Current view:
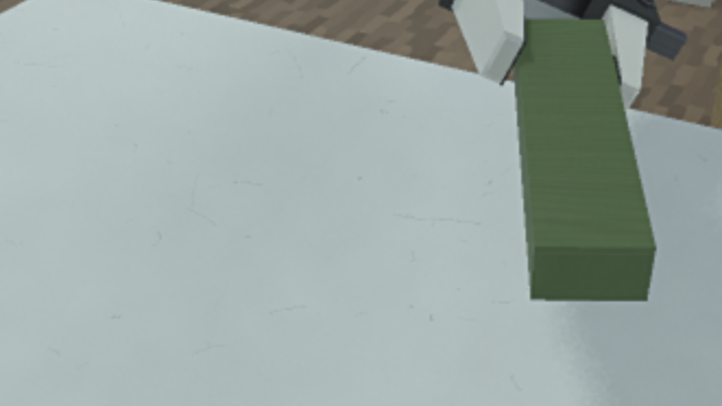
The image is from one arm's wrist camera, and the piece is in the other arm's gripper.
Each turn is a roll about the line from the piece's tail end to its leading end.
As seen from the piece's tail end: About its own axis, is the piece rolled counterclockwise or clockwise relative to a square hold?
Clockwise

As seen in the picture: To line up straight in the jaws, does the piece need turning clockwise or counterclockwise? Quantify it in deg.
Clockwise, 24.4°

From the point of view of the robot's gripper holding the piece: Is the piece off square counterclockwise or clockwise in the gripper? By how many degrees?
Clockwise, 24.4°
